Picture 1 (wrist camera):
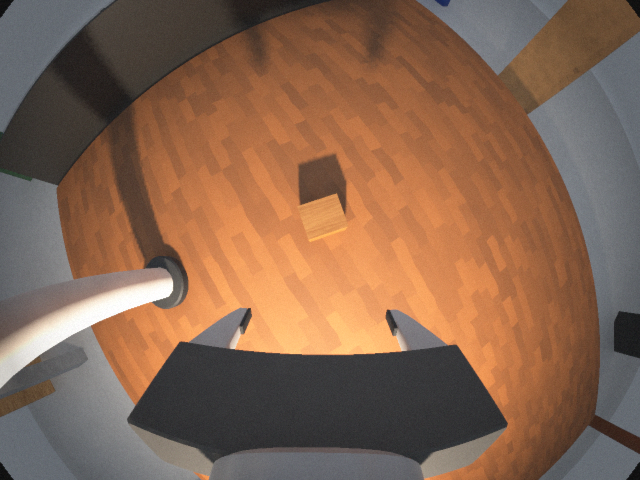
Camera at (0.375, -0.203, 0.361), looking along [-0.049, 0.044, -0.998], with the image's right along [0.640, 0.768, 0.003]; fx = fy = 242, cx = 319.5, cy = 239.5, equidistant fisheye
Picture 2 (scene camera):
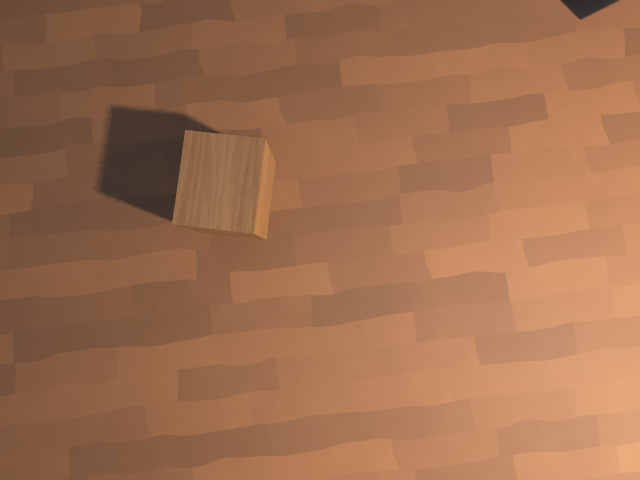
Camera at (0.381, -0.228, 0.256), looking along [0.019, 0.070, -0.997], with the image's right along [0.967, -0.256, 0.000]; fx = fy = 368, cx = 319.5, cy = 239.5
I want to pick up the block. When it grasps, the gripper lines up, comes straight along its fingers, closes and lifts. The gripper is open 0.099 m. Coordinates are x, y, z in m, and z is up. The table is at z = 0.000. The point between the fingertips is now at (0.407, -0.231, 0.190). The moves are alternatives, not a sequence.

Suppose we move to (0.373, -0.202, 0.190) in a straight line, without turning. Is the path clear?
Yes

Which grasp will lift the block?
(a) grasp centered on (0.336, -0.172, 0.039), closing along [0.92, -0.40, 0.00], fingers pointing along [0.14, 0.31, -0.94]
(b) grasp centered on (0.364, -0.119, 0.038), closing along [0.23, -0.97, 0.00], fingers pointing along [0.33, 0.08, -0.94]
(a)

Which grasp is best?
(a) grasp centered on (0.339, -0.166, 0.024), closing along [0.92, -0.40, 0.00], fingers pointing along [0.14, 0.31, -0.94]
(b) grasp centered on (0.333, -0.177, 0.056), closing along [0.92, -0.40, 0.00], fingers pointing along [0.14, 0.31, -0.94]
(a)
